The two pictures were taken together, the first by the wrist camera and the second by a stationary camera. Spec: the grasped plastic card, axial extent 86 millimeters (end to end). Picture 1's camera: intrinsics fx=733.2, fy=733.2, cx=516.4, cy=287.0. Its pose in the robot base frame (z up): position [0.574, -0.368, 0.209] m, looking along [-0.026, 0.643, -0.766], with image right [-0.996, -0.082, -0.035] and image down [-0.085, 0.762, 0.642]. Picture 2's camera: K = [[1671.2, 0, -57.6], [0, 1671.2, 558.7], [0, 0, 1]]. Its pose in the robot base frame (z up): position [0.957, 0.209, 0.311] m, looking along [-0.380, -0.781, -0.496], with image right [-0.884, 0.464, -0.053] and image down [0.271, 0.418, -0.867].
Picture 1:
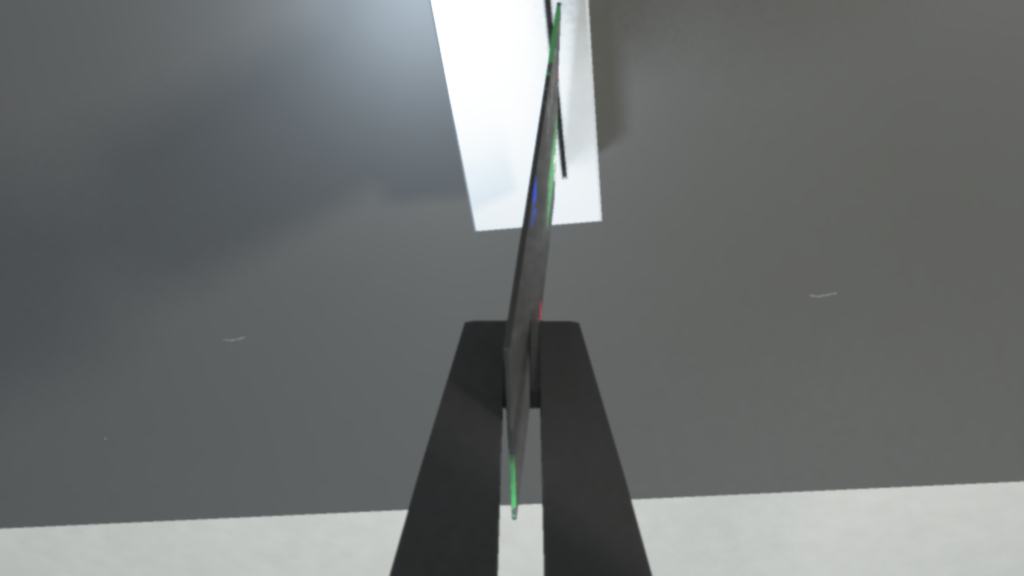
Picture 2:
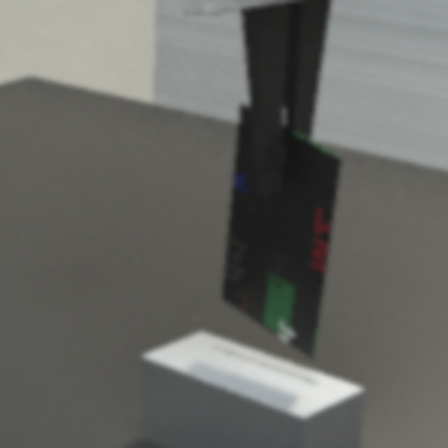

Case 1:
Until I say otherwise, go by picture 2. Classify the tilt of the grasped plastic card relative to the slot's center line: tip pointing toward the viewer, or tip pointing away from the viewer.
Away

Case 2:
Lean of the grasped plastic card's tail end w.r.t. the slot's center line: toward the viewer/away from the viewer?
Toward

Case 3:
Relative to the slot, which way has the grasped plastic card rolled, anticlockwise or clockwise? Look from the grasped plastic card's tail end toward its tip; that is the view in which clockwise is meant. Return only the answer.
Clockwise

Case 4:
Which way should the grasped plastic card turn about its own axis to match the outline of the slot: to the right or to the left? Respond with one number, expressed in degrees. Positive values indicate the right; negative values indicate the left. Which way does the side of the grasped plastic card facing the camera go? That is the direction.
+7
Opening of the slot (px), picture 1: (555,83)
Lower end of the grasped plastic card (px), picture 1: (555,112)
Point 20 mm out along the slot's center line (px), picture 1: (555,121)
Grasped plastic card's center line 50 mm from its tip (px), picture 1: (534,275)
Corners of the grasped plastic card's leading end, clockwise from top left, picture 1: (556,8), (561,8), (555,195), (551,194)
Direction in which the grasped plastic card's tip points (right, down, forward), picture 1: [0.11, -0.76, 0.64]
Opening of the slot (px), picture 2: (264,364)
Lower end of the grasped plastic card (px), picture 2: (266,328)
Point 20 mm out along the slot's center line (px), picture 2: (266,318)
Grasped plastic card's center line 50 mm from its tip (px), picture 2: (279,216)
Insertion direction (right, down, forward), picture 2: [0.05, 0.87, 0.50]
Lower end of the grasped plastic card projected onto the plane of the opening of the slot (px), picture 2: (264,364)
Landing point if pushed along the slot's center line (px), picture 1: (555,82)

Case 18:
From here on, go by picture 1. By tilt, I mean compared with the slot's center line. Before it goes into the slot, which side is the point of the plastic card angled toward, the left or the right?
It's angled toward the right.

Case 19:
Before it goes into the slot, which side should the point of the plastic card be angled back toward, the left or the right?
It should be angled back toward the left.
